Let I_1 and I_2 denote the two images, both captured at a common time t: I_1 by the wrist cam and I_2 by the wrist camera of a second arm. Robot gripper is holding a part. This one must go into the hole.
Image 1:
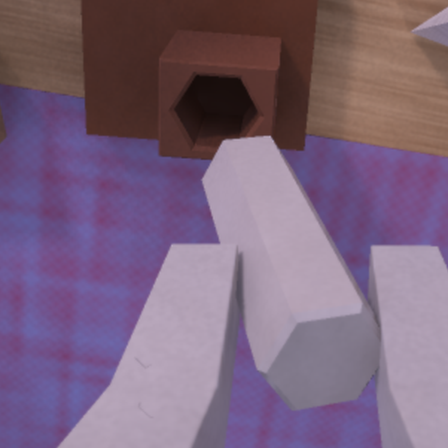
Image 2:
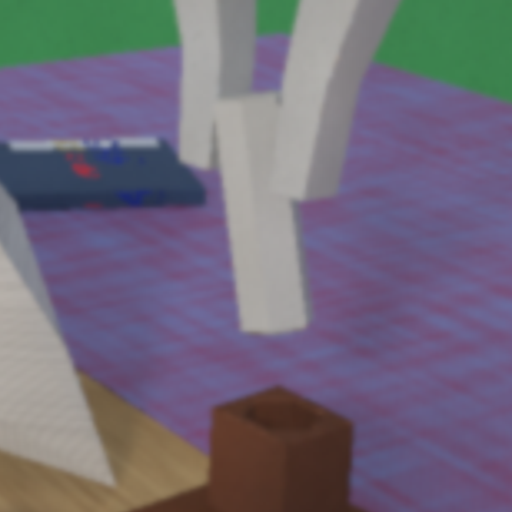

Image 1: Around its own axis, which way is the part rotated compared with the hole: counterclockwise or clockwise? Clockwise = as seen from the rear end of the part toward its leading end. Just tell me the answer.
counterclockwise
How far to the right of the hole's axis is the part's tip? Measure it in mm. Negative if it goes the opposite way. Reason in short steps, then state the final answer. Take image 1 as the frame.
Leading end at [247, 172], hole at [216, 113]
Gap along the axis ≈ 13.0 mm
Pushed straight in, it lands at [252, 139]
Its miss has a component of 40.5 px right
Scale that way ≈ 6.19 px/mm
Offset = 40.5 / 6.19 = 6.5 mm
Answer: 6.5
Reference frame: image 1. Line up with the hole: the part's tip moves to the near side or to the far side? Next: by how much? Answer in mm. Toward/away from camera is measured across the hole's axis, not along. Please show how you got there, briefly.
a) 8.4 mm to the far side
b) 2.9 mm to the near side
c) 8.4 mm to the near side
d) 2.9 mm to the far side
Image 1: leading end at [247, 172], hole at [216, 113]
Image 2: leading end at [278, 328], hole at [282, 413]
Let g be the gap along the axis, d the offset away from image 1's camera, and s the offset to the right in image 1
s ≈ 6.5 mm
In image 1 it looks 6.9 mm out along the axis: 0.36 g + 0.93 d - 0.07 s = 6.9
In image 2 it looks 14.7 mm out along the axis: 0.91 g + 0.25 d + 0.33 s = 14.7
Solving: g = 13.0 mm, d = 2.9 mm
Answer: b
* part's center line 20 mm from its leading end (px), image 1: [277, 243]
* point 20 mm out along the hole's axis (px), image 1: [200, 165]
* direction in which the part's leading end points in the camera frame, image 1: [-0.23, -0.40, 0.89]
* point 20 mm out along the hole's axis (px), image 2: [288, 305]
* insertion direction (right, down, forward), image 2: [-0.02, 0.97, 0.23]
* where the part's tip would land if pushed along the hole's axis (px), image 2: [274, 395]
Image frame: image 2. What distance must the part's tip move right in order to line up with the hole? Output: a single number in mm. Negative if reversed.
1.5
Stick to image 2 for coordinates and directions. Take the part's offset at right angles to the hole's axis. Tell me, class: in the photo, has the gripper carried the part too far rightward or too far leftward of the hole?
It has carried it too far leftward.
